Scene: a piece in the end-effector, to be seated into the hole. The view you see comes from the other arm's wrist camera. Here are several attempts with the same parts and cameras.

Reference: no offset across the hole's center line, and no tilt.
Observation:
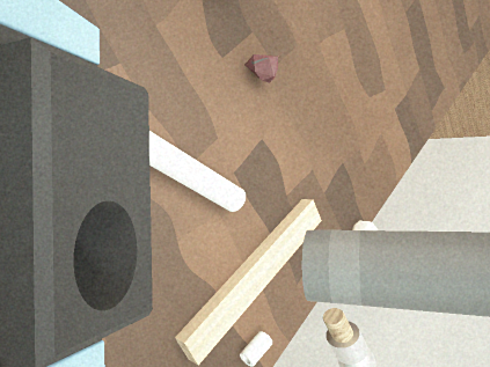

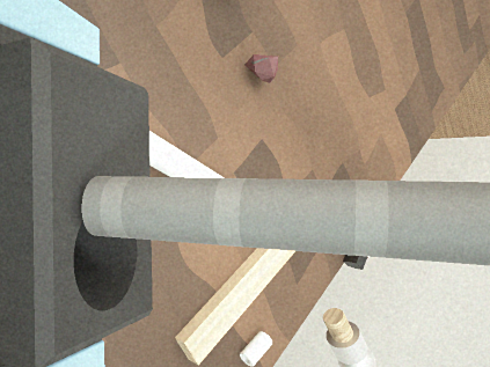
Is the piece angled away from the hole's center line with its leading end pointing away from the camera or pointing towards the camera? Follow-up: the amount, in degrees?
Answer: Towards, 6°
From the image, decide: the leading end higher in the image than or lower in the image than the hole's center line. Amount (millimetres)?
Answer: Higher, 6 mm
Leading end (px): (98, 205)
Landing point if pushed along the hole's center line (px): (91, 205)

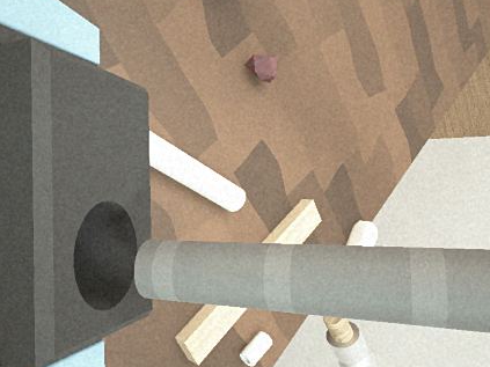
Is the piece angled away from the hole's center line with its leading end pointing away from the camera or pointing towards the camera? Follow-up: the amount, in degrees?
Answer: 0°
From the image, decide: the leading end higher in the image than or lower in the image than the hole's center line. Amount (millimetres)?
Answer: Lower, 1 mm
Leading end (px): (149, 268)
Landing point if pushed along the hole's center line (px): (113, 266)
